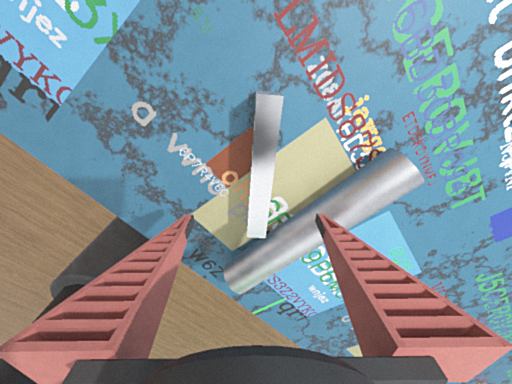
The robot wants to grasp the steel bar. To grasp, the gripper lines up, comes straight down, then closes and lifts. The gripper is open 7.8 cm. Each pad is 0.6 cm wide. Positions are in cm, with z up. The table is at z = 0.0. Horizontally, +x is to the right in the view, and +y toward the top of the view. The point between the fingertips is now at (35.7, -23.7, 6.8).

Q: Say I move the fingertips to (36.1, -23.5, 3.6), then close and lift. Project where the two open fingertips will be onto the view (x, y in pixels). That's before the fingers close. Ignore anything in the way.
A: (209, 190) and (309, 189)

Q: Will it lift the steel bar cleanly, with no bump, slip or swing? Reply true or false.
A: false

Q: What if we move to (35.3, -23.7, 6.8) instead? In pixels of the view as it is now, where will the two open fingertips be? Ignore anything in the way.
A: (187, 218) and (308, 217)

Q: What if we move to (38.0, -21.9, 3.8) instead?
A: (232, 172) and (338, 171)

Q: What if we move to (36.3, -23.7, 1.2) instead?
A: (217, 179) and (304, 178)

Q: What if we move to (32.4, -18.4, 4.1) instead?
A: (138, 124) and (262, 123)

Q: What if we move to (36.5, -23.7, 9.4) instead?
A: (197, 247) and (343, 246)

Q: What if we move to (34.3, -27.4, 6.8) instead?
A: (182, 258) and (288, 257)
